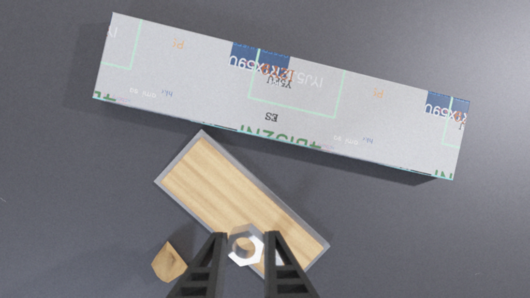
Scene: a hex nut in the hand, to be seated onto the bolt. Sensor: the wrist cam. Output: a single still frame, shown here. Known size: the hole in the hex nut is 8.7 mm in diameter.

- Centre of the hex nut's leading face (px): (247, 239)
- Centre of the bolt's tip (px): (273, 264)
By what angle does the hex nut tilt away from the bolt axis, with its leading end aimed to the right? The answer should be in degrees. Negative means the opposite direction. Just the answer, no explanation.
7
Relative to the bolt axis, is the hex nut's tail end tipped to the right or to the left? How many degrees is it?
Left, 7°
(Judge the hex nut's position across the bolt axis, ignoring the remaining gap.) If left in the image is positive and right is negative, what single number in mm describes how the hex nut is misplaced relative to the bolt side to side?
+10.5 mm
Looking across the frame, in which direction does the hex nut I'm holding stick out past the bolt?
To the left.
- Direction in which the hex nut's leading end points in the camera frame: [0.13, -0.25, 0.96]
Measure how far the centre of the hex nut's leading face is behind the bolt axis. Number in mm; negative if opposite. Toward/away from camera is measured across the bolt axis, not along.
-13.9
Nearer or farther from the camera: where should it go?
farther
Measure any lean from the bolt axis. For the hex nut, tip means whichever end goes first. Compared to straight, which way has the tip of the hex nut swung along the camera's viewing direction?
Toward the camera
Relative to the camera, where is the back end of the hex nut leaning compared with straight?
Away from the camera
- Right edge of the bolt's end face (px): (282, 265)
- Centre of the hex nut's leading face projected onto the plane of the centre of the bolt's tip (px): (249, 230)
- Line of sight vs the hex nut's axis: 29°
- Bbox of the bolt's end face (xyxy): [263, 255, 282, 273]
